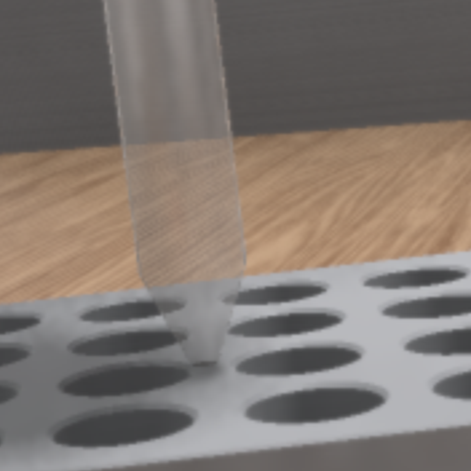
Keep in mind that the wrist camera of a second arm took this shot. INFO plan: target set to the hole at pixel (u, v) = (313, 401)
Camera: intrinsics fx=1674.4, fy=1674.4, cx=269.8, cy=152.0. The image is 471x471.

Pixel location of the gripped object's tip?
[205, 363]
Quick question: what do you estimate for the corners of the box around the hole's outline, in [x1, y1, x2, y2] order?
[243, 382, 384, 422]
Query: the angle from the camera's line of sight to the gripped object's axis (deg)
80°
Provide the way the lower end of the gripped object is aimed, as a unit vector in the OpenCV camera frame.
[0.12, 0.99, 0.06]
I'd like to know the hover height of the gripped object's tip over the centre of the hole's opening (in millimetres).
1 mm
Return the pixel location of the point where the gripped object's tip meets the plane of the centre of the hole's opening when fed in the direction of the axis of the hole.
[205, 371]
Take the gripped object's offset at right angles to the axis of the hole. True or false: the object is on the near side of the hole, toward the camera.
False
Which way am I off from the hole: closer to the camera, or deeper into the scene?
Deeper into the scene.
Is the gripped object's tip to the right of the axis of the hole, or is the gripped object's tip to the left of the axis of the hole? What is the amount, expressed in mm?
left, 17 mm
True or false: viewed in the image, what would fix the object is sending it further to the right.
True
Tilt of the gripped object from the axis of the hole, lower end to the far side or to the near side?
near side
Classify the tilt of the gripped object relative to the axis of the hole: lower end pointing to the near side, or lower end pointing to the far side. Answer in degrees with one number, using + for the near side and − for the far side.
+3
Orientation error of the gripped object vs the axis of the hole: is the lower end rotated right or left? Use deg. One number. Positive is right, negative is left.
+1
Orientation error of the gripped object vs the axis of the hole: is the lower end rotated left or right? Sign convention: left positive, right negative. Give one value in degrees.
-1
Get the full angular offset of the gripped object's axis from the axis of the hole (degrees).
3°
